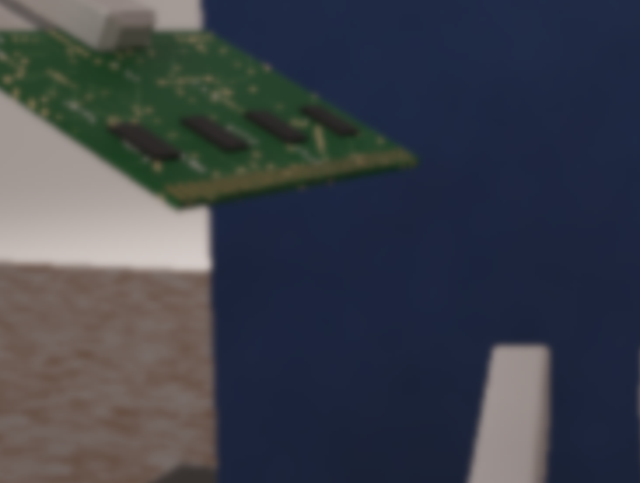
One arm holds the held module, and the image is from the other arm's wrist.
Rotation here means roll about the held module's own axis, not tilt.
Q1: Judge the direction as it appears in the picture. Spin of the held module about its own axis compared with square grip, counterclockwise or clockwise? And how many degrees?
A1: 2° clockwise
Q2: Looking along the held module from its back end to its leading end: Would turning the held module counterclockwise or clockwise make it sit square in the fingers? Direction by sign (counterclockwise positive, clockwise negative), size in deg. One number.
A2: -2
